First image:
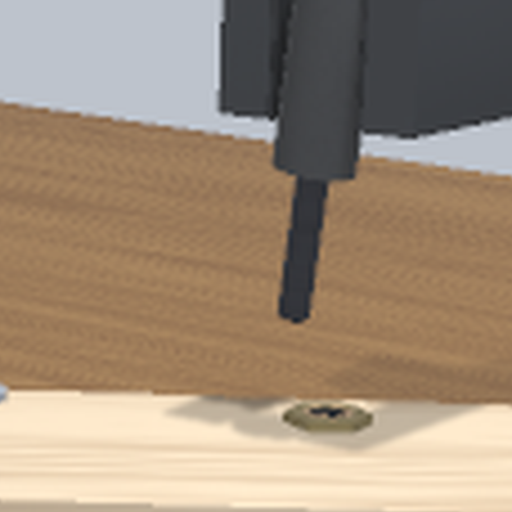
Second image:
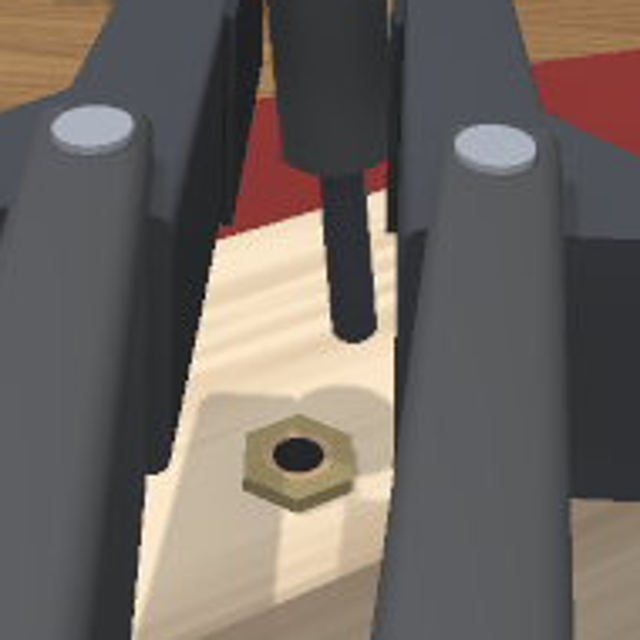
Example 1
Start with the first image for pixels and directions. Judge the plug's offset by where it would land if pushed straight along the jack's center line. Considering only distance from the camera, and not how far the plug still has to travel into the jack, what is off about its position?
It is too far from the camera
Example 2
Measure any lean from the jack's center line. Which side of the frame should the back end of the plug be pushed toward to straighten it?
Left
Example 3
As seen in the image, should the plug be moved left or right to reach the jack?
Right
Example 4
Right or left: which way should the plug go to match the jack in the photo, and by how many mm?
Right, 4.8 mm
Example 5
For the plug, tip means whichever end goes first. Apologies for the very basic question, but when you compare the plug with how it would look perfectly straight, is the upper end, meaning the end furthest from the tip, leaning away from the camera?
No
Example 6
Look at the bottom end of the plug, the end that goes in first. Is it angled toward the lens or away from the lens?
away
